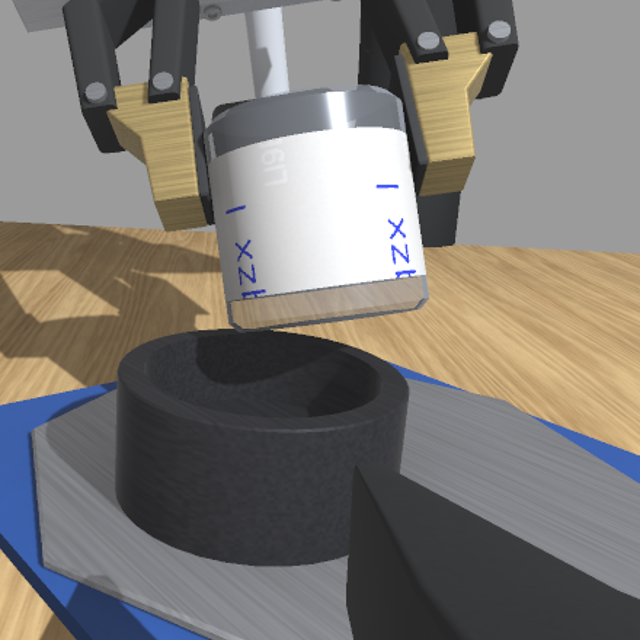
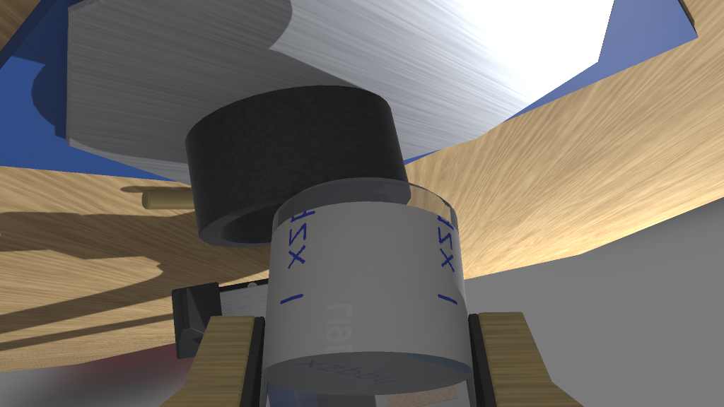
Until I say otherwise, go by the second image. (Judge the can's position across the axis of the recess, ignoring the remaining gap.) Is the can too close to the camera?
Yes.

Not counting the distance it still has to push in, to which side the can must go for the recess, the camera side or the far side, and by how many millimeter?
To the far side, 16.9 mm.

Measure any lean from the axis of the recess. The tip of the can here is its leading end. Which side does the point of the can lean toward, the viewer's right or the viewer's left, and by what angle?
The viewer's right, 11.1°

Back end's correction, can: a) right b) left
a

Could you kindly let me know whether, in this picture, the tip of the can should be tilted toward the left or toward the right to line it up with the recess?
The tip should be tilted toward the left.

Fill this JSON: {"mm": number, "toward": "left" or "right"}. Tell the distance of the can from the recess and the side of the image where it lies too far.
{"mm": 14.2, "toward": "right"}

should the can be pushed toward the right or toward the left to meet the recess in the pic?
toward the left

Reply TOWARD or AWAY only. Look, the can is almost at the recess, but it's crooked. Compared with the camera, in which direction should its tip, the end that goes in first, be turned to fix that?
TOWARD

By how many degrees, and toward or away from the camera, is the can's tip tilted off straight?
15.3 degrees, away from the camera.
